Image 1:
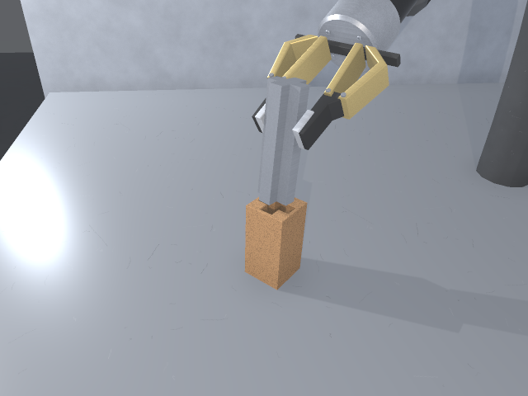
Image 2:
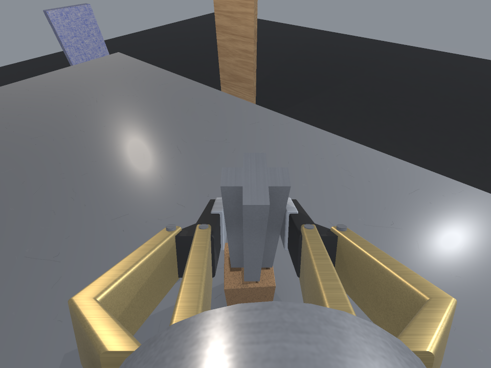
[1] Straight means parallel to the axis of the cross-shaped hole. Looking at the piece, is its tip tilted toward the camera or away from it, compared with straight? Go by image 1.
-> toward

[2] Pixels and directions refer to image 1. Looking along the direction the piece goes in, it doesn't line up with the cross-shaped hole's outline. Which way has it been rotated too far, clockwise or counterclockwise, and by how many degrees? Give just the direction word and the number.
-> clockwise 3

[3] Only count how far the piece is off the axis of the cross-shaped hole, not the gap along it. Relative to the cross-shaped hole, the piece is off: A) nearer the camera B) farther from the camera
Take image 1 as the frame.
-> B

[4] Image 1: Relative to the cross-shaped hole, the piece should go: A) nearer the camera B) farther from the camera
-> A

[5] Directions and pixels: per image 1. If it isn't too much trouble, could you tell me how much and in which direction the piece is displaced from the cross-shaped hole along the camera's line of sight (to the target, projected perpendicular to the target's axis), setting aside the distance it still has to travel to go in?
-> 2 mm away from the camera

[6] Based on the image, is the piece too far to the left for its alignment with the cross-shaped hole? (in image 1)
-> Yes

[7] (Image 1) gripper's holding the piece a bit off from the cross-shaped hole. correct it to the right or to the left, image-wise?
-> to the right

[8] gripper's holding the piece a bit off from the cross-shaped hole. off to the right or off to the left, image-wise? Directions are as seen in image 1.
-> to the left

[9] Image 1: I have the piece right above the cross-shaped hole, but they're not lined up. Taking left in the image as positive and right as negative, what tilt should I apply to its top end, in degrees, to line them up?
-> 2°
